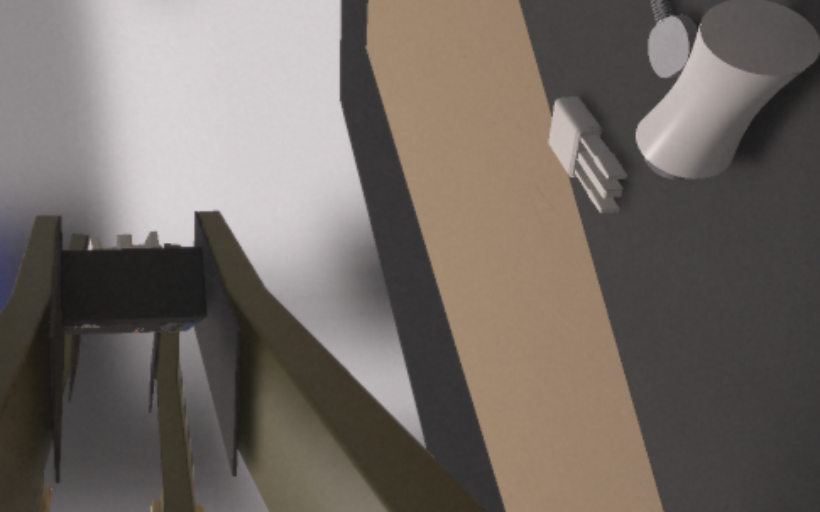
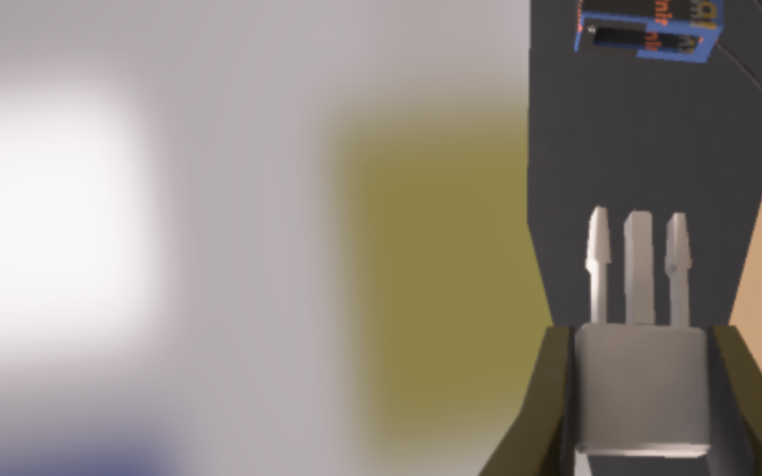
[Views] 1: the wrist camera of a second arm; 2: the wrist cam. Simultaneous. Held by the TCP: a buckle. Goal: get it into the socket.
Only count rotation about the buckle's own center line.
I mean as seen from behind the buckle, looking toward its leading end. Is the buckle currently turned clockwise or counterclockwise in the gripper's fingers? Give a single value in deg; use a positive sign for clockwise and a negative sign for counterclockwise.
11.4
